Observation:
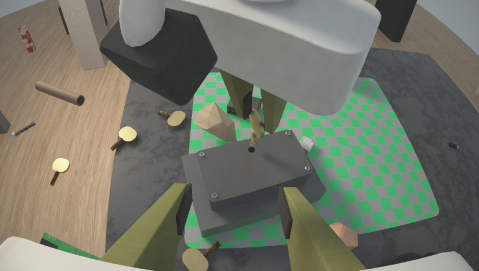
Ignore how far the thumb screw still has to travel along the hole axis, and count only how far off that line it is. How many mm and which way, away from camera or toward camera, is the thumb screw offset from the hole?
2 mm away from the camera.
